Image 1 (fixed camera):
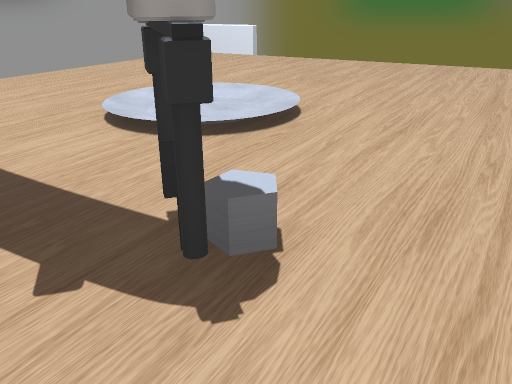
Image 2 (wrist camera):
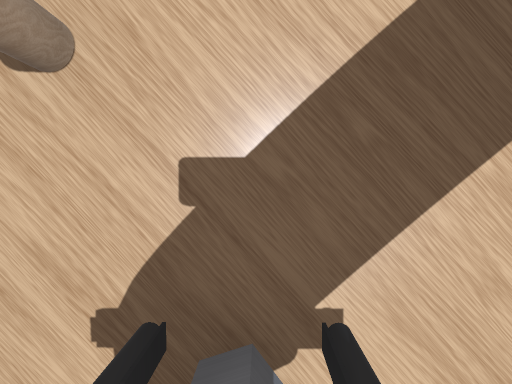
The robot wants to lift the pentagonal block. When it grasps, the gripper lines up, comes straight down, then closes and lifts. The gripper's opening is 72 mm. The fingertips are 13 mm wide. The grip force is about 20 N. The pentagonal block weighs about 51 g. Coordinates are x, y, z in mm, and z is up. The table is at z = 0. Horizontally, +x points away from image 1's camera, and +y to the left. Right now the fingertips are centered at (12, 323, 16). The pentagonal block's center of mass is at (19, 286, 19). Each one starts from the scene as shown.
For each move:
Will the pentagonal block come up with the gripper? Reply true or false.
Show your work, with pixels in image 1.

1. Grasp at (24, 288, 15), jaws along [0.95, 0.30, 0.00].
Open fingertips: (227, 192) and (258, 238)
Their height above the table: 15 mm
Way in: clear.
The fingers overlap it by 23 mm from their tips.
Width at the pads: 44 mm
Once gripped, the pads press on it head-on.
Weight: about 51 g
Center of mass: (243, 210), 2 mm horizontally from the middle of where it's gripped
The pads can hold that.
Answer: true

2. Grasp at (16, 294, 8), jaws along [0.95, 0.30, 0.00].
Open fingertips: (218, 205) and (247, 255)
Their height above the table: 8 mm
Way in: clear.
The fingers overlap it by 29 mm from their tips.
Width at the pads: 43 mm
Once gripped, the pads press on it about 20° from head-on.
Weight: about 51 g
Center of mass: (243, 210), 8 mm horizontally from the middle of where it's gripped
The pads can hold that.
Answer: true

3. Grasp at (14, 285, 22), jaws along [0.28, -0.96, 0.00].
Open fingertips: (186, 216) and (300, 202)
Their height above the table: 22 mm
Way in: clear.
The fingers overlap it by 16 mm from their tips.
Width at the pads: 43 mm
Once gripped, the pads press on it about 20° from head-on.
Weight: about 51 g
Center of mass: (243, 210), 5 mm horizontally from the middle of where it's gripped
The pads can hold that.
Answer: true

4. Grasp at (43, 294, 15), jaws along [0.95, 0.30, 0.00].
Open fingertips: (221, 181) and (248, 222)
Their height above the table: 15 mm
Way in: a finger hits the pentagonal block at (259, 189).
Answer: false

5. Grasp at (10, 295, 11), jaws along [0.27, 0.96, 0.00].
Open fingertips: (175, 221) and (286, 235)
Their height above the table: 11 mm
Way in: clear.
The fingers overlap it by 26 mm from their tips.
Width at the pads: 47 mm
Once gripped, the pads press on it about 20° from head-on.
Weight: about 51 g
Center of mass: (243, 210), 11 mm horizontally from the middle of where it's gripped
The pads can hold that.
Answer: true
